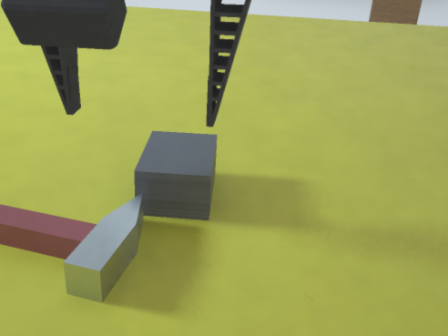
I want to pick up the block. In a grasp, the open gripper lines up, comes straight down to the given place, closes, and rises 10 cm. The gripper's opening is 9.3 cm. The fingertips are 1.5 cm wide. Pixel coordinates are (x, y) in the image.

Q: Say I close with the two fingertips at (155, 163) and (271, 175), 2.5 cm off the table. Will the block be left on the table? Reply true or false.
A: true
